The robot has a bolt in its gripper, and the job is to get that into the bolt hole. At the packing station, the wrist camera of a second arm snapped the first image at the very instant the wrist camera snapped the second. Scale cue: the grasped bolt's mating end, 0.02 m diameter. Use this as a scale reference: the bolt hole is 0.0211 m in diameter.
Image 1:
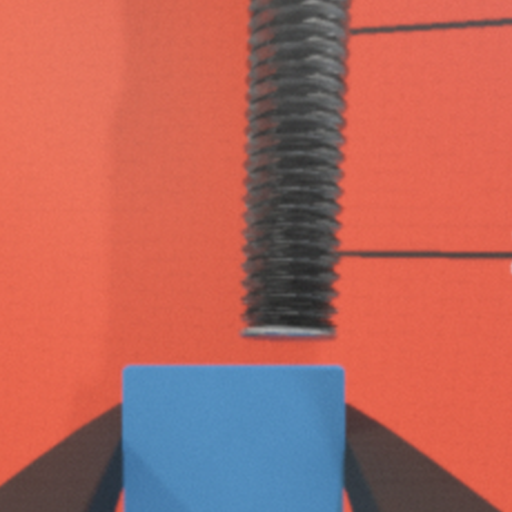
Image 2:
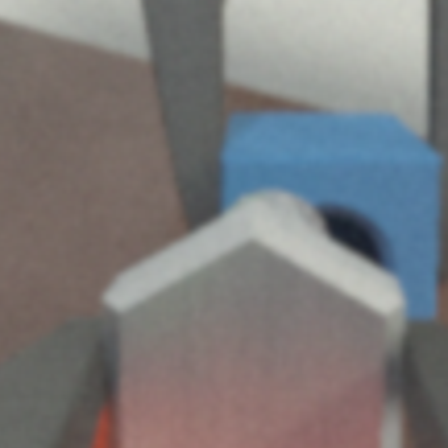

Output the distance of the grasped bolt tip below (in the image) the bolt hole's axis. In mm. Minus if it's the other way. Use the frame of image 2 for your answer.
-6.1

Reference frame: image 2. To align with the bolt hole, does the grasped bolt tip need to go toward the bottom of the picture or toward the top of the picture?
down

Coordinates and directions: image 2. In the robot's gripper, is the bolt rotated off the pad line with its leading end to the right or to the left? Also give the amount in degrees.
right, 2 degrees

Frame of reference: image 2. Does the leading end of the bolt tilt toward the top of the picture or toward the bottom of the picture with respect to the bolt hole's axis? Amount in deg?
down, 2 degrees

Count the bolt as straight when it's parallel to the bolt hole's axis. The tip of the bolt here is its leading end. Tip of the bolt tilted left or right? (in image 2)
Right

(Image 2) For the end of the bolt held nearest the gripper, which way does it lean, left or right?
left
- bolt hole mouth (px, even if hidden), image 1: [236, 371]
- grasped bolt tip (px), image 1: [288, 338]
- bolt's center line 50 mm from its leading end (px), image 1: [297, 74]
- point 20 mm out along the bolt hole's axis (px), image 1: [236, 272]
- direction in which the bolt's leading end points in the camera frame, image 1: [-0.03, 1.00, 0.06]
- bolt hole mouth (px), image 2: [326, 272]
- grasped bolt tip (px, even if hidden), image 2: [271, 245]
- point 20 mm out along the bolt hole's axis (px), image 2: [332, 296]
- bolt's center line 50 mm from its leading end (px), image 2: [264, 296]
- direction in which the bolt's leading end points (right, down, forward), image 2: [0.03, -0.26, 0.97]
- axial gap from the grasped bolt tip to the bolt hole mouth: 6.0 mm
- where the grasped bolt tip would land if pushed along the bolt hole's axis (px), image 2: [271, 239]
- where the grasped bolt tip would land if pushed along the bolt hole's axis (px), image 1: [288, 370]

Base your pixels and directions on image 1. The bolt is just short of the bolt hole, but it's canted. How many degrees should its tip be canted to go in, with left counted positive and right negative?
-2°

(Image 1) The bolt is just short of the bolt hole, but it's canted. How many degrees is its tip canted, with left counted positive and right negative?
+2°
